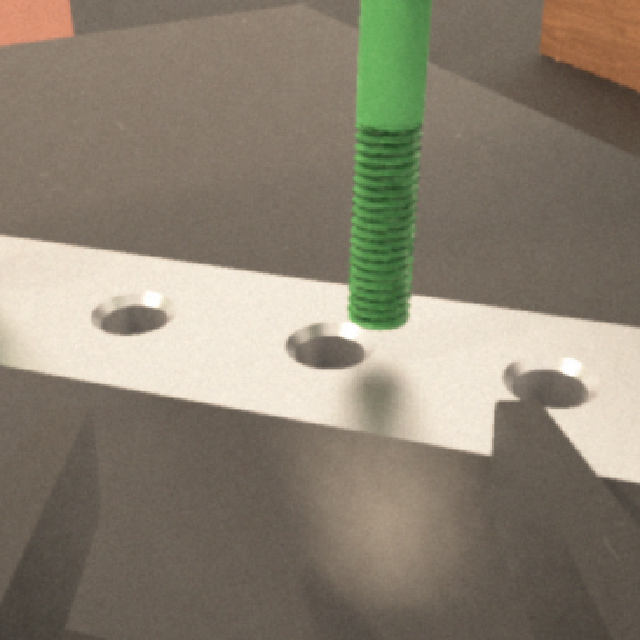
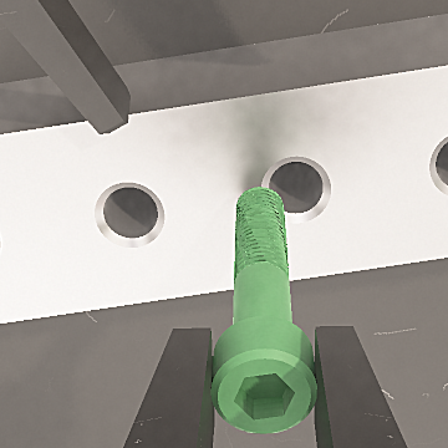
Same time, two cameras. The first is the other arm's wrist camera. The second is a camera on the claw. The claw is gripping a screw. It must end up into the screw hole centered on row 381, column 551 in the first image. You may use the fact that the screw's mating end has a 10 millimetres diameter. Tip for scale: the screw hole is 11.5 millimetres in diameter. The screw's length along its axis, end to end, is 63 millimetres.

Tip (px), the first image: (377, 318)
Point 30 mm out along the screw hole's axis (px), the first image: (574, 199)
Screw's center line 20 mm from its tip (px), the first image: (385, 196)
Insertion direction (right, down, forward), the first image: [0.01, 0.85, 0.53]
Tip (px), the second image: (259, 207)
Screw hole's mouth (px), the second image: (129, 215)
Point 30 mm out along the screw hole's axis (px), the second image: (108, 273)
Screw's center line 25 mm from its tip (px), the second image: (261, 268)
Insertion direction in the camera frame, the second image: [-0.03, -0.41, 0.91]
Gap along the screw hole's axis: 6 mm
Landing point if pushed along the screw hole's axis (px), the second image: (259, 198)
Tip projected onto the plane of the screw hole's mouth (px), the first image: (377, 351)
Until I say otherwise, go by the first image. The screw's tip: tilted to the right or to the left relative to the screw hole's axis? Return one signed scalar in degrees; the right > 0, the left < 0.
-2
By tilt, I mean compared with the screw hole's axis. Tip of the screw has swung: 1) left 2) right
1
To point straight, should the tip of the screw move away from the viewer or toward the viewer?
away
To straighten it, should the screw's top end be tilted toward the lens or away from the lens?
Toward the lens, 6 degrees.
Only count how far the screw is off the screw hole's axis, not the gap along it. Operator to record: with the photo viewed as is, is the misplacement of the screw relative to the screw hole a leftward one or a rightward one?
Leftward
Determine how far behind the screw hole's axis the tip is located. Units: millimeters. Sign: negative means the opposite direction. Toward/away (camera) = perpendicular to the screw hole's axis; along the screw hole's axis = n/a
5
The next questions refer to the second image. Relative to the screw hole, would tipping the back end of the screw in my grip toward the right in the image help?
No
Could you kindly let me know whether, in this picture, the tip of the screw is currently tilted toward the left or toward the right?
The tip is tilted toward the left.
